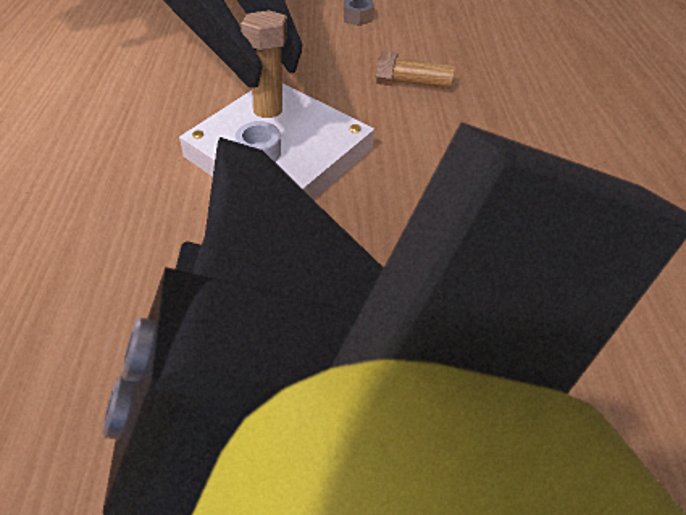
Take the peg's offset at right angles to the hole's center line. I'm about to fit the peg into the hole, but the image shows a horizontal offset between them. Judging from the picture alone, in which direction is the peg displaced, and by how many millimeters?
Right, 5 mm.
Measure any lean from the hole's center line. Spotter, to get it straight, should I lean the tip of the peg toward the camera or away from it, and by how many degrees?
Away from the camera, 7°
